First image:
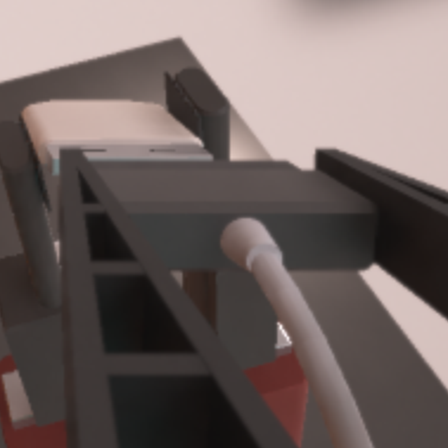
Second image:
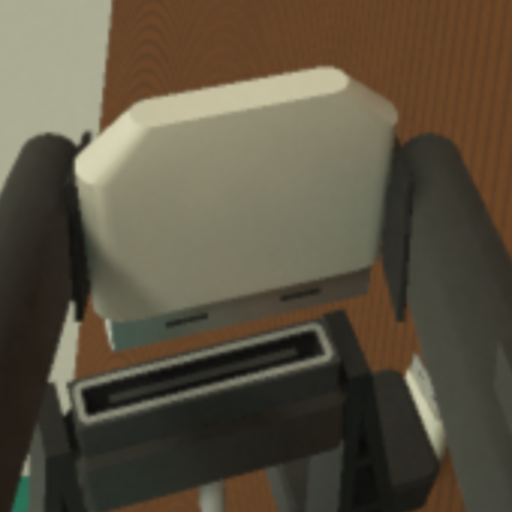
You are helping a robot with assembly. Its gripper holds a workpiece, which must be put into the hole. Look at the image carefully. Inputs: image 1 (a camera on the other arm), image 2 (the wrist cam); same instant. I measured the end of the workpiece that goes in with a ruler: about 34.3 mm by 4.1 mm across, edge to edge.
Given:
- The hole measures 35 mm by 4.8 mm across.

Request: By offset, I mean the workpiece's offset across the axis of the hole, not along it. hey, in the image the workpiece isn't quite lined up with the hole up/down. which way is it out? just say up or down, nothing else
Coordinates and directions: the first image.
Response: down
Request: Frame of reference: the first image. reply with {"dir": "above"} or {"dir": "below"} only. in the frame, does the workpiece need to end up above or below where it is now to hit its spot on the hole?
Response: {"dir": "above"}
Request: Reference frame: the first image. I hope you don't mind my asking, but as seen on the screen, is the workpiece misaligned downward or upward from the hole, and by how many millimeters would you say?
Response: Downward, 3.0 mm
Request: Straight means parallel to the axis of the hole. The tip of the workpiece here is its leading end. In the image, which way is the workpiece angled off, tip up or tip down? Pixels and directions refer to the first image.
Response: Tip down
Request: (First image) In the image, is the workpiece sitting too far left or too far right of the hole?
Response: Left
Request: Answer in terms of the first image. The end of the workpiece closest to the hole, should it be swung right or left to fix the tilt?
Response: It should be swung left.
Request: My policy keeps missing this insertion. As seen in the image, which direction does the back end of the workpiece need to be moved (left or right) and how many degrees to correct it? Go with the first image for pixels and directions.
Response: Right, 2 degrees
